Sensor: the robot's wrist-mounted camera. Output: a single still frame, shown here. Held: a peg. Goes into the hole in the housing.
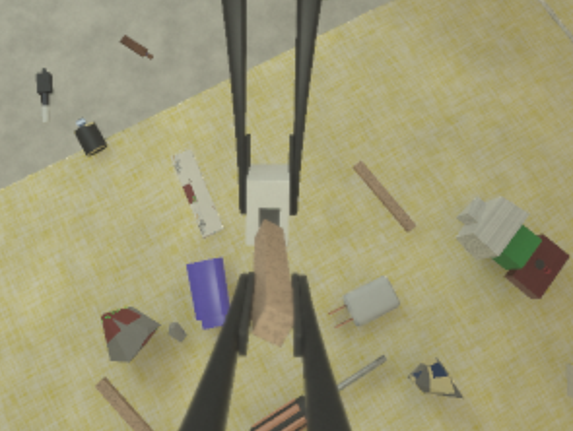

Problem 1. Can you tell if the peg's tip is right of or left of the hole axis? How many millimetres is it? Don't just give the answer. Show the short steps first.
Tip at [268, 232], hole at [269, 218]
Gap along the axis ≈ 16.2 mm
Pushed straight in, it lands at [269, 221]
Its miss has a component of 0.3 px right
Scale that way ≈ 2.23 px/mm
Offset = 0.3 / 2.23 = 0.1 mm
Answer: Right, 0.1 mm
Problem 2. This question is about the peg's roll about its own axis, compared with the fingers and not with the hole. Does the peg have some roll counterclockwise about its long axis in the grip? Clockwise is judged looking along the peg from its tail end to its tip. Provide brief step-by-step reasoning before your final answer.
Across its tip, its midline runs from [259, 228] to [278, 237]
Square in the fingers, that would run from [258, 232] to [279, 232]
So it's rolled about 27° clockwise
Answer: No
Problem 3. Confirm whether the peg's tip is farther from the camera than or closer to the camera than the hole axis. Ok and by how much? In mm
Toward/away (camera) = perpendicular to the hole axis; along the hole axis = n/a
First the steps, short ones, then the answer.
Tip at [268, 232], hole at [269, 218]
Gap along the axis ≈ 16.2 mm
Pushed straight in, it lands at [269, 221]
Its miss has a component of 3.0 px farther from the camera
Scale that way ≈ 2.15 px/mm
Offset = 3.0 / 2.15 = 1.4 mm
Answer: Farther, 1.4 mm
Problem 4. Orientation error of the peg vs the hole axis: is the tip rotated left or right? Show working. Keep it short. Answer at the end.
Tip at [268, 232]
50 mm back along its center line: [271, 281]
If it were straight, that would be at [265, 280]
The difference has a component of 5.5 px right
At about 3.08 px/mm, that's 5.5 / 3.08 = 1.8 mm
Its tail end leans asin(1.8 / 50) = 2° that way, so its tip points left
Answer: Left
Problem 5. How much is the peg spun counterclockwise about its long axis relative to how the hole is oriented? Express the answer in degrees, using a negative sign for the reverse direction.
-27
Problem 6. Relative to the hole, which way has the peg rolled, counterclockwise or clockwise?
Clockwise
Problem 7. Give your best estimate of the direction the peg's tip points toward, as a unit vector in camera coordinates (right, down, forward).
[-0.03, -0.17, 0.98]
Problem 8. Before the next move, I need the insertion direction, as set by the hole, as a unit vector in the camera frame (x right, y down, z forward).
[0.00, -0.17, 0.99]
